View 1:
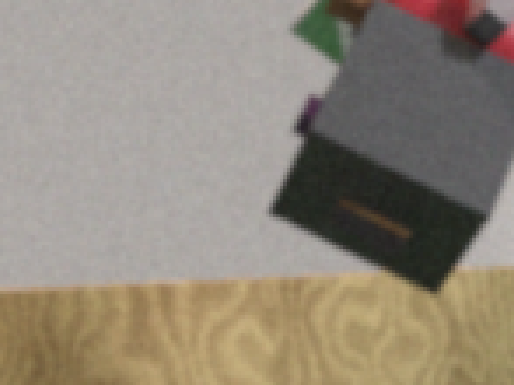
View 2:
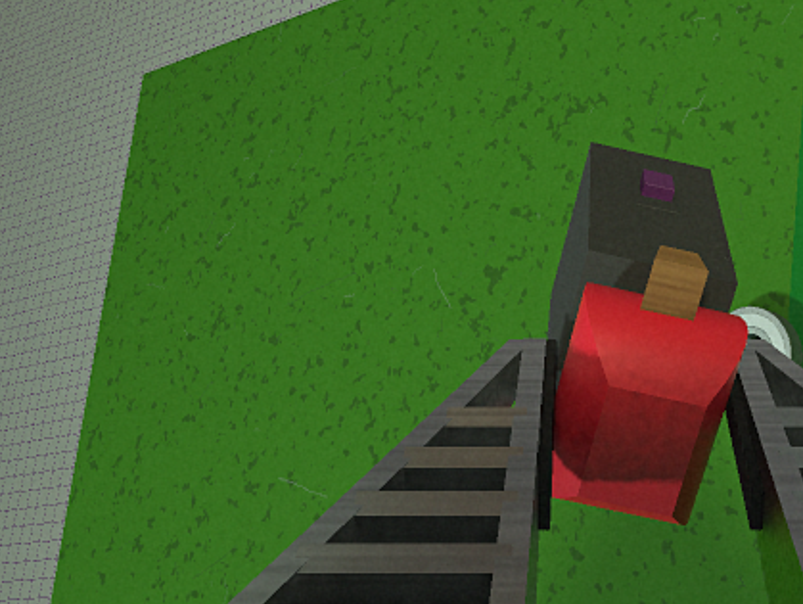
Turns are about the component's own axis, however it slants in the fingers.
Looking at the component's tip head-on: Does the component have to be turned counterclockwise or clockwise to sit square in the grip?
clockwise

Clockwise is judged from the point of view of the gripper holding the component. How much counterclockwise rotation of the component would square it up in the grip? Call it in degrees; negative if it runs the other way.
13

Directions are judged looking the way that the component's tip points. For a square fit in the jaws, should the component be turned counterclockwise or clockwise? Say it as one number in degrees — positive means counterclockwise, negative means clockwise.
13

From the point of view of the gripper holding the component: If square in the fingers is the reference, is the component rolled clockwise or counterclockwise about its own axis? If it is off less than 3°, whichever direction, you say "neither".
clockwise
